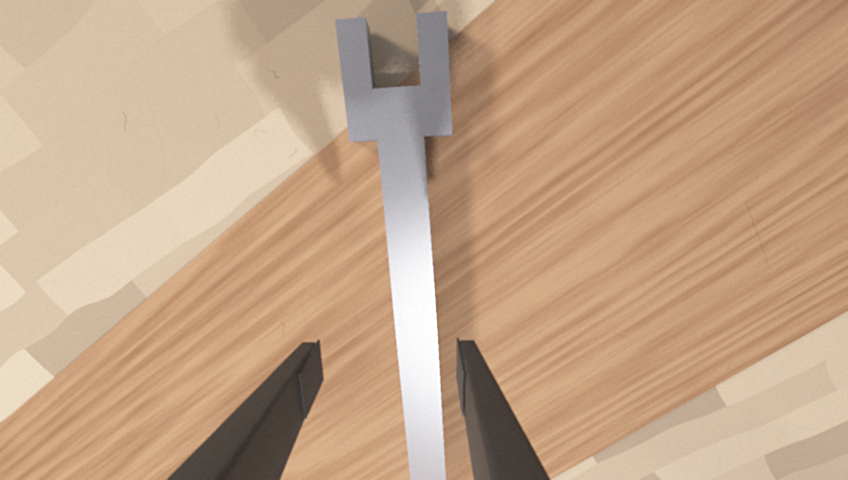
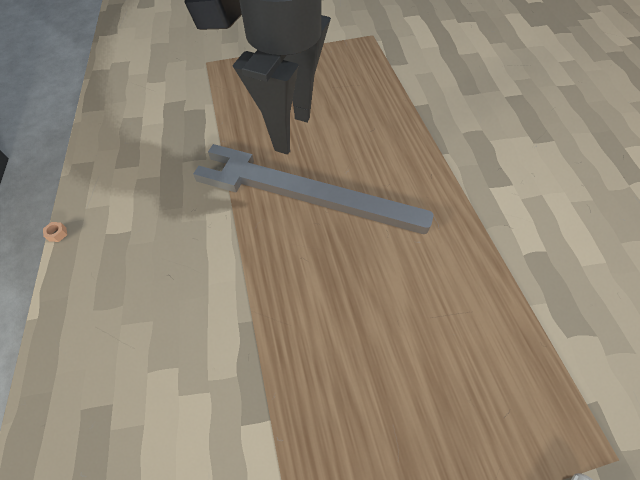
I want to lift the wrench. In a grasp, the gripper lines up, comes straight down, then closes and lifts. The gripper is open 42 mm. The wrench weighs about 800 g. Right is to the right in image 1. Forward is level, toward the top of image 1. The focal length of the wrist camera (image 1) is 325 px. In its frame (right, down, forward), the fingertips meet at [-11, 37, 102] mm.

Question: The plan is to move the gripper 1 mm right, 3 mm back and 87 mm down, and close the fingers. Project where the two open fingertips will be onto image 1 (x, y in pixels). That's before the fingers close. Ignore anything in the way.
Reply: [370, 272] and [443, 271]

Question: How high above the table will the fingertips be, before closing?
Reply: 7 mm

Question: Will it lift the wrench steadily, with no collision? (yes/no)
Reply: yes
